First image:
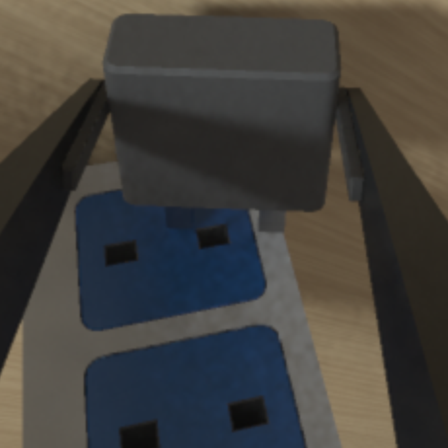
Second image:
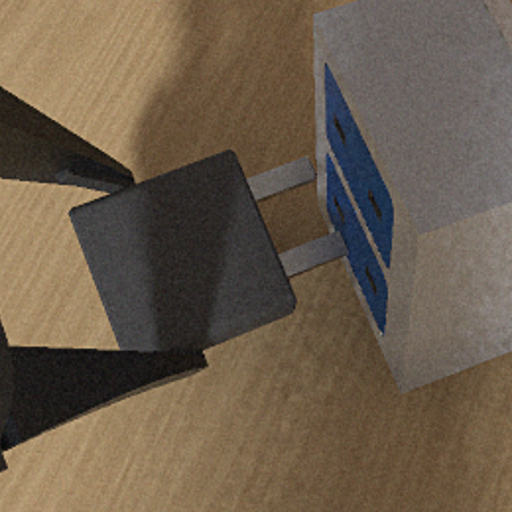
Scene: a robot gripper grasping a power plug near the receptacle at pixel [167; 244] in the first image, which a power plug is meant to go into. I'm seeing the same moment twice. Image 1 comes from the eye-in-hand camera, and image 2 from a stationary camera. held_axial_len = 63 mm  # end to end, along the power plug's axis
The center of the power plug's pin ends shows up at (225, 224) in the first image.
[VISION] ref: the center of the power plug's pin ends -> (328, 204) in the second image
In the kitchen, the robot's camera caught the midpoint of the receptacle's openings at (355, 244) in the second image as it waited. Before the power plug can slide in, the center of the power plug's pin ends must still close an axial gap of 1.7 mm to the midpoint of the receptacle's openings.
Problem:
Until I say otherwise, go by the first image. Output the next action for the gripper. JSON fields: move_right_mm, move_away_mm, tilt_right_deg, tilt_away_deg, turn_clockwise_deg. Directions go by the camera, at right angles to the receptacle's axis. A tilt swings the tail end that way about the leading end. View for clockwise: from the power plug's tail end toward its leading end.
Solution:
{"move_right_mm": -13.9, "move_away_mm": -4.2, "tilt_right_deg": 2, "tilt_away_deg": -1, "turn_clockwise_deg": -15}

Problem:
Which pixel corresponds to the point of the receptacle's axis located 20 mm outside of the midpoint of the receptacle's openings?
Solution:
(166, 197)

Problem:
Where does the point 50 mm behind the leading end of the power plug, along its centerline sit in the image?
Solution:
(223, 87)

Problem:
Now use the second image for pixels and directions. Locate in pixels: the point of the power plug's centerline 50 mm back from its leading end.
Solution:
(148, 275)

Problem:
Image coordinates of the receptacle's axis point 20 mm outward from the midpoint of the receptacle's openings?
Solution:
(282, 270)

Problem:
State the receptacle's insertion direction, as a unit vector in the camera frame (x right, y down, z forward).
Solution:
[0.92, -0.31, 0.25]

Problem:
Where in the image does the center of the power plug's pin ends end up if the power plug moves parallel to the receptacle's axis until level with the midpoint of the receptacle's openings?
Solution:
(334, 202)

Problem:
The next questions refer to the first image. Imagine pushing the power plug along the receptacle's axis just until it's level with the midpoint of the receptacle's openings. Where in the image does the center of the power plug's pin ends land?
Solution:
(225, 228)

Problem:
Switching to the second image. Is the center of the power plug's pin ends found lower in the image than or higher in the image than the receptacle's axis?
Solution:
higher

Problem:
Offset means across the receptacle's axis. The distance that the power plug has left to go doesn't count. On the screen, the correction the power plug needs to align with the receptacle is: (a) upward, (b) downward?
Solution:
(b) downward

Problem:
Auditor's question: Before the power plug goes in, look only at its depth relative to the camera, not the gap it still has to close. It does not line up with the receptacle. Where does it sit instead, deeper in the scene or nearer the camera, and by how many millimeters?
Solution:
Deeper in the scene, 7.9 mm

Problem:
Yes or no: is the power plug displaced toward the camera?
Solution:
No
